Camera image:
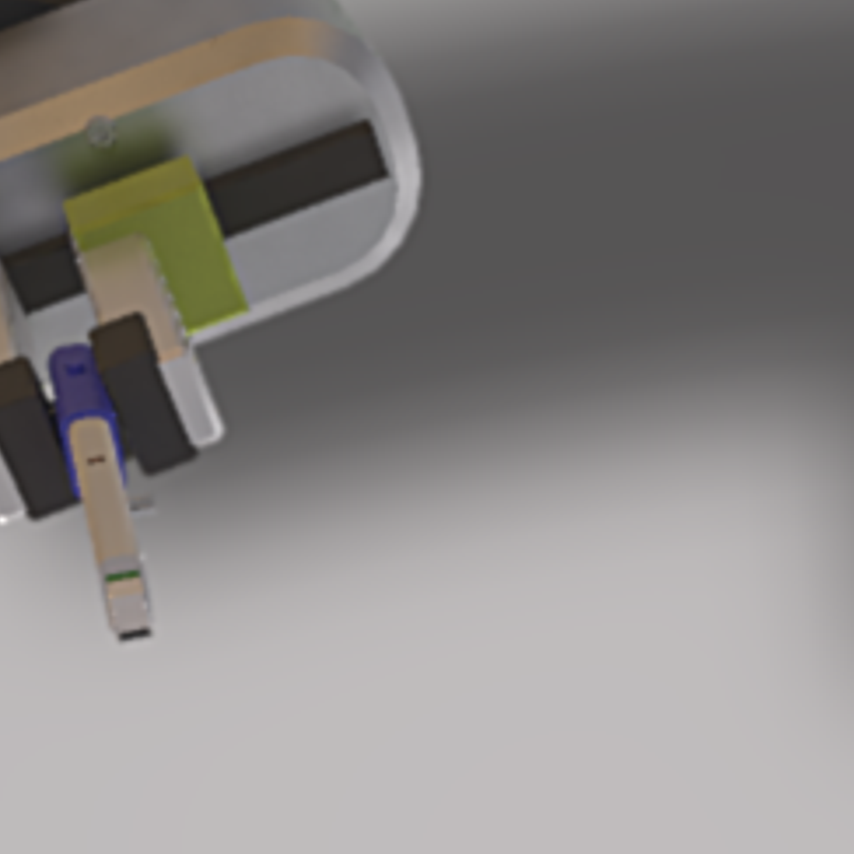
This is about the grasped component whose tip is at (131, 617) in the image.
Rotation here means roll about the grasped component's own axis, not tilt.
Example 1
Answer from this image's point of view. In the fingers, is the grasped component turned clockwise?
Yes
